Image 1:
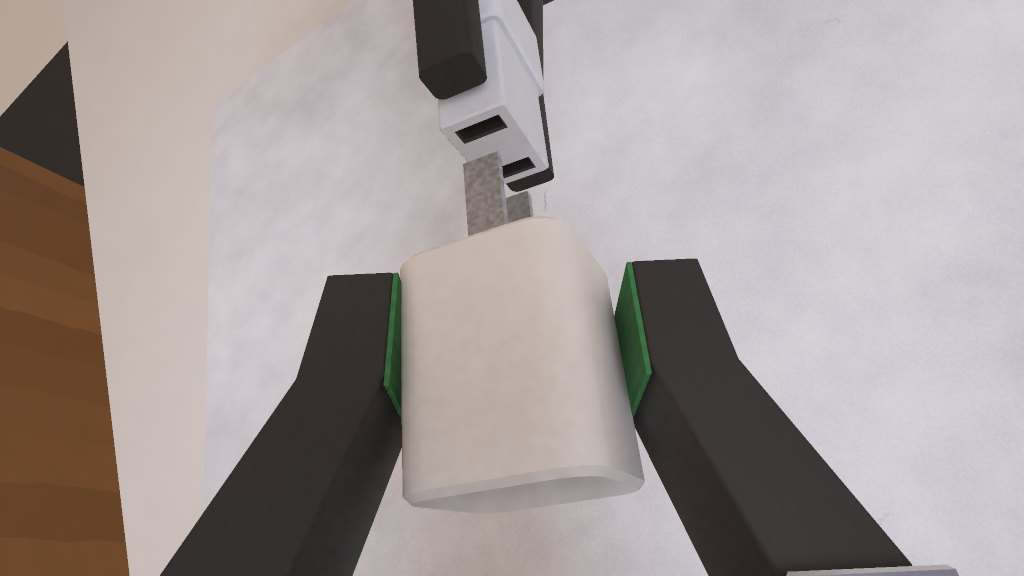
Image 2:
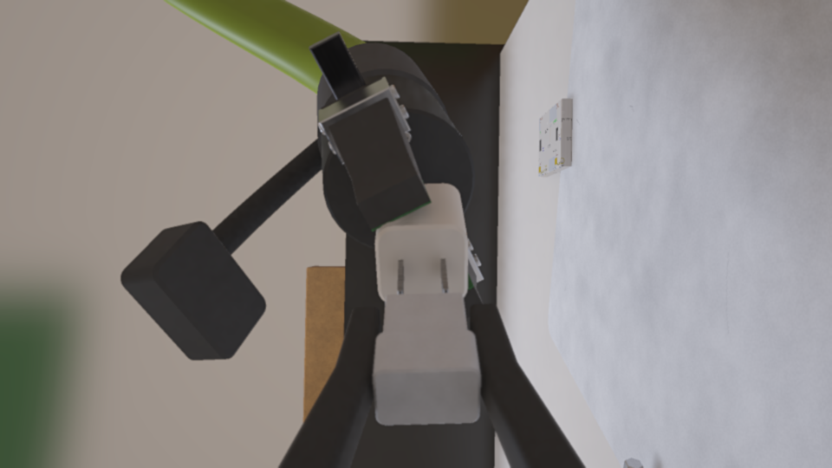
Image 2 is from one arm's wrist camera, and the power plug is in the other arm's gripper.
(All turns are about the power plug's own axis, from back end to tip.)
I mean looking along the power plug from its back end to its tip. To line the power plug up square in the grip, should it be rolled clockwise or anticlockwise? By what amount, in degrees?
23° clockwise
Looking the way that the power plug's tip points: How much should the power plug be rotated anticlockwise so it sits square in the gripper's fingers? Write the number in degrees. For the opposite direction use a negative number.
-23
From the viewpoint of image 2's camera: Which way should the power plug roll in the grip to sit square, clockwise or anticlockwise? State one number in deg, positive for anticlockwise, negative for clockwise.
23
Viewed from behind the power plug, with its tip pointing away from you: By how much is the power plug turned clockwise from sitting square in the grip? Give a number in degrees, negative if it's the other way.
-23
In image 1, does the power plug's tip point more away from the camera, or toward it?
Away
